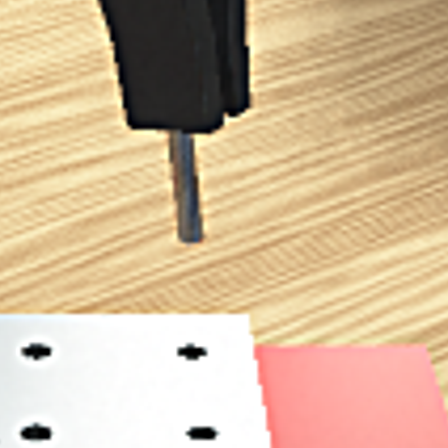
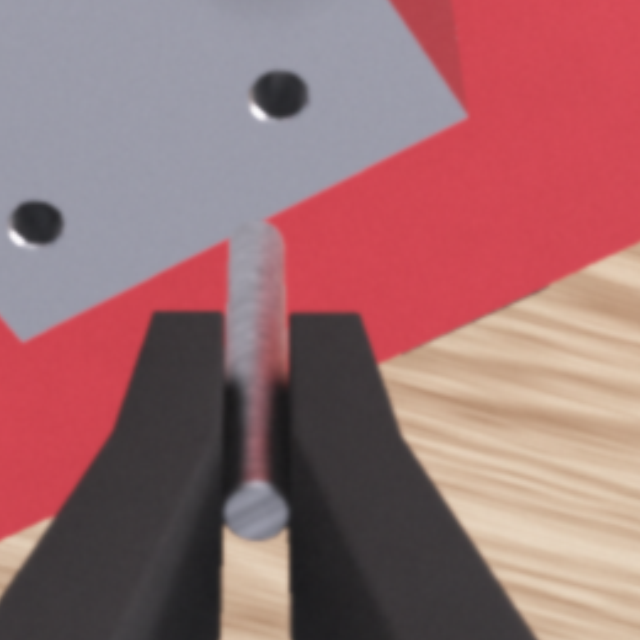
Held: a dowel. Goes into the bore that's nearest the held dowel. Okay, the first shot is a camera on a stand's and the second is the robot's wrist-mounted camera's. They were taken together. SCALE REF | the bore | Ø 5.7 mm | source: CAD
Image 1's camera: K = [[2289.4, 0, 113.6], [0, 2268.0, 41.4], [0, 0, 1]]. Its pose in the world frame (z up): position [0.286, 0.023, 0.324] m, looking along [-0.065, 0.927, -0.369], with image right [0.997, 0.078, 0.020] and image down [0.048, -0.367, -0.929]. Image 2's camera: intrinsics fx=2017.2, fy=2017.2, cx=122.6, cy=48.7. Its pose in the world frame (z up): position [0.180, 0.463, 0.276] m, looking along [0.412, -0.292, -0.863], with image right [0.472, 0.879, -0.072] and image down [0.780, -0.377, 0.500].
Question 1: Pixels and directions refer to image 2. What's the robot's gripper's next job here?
Tilt the dowel's tail end 9 degrees to the far side, pivoting on its tip. Move the dowel 2 mm right. Then slide it straight in.
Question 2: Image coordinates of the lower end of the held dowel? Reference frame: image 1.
(191,239)
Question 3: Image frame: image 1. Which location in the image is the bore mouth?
(192,351)
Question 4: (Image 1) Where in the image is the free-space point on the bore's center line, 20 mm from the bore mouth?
(195,261)
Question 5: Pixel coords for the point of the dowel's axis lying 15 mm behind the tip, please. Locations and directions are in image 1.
(183,166)
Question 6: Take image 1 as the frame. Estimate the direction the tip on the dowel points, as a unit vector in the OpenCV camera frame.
[0.11, 0.95, 0.28]
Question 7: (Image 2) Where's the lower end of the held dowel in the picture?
(256,243)
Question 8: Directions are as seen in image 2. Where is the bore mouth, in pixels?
(279,96)
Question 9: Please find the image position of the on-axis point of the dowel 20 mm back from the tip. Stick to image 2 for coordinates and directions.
(256,353)
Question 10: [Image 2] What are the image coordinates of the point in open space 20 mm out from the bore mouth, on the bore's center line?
(278,209)
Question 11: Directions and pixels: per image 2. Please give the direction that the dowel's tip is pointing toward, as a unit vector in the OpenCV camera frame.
[0.06, -0.35, 0.93]
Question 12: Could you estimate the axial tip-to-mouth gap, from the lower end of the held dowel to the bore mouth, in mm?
25
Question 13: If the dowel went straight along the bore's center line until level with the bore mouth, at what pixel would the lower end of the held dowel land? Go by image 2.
(260,96)
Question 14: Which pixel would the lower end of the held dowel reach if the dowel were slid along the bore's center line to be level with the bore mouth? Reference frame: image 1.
(187,356)
